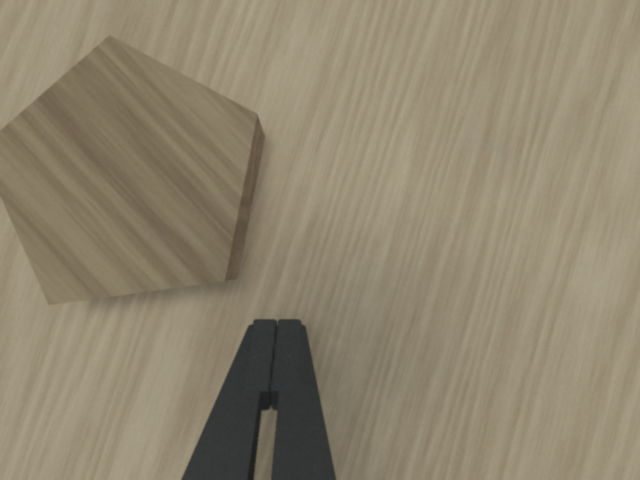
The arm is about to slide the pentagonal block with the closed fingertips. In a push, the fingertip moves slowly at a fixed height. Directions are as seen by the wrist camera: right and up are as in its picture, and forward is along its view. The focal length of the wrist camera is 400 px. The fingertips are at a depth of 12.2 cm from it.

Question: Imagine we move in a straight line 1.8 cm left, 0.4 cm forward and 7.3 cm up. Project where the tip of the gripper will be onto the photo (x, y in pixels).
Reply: (222, 93)

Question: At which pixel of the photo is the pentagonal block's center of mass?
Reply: (139, 182)

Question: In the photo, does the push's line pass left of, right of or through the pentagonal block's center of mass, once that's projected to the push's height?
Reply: Right of it

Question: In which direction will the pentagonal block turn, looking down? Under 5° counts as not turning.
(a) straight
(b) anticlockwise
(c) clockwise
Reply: b
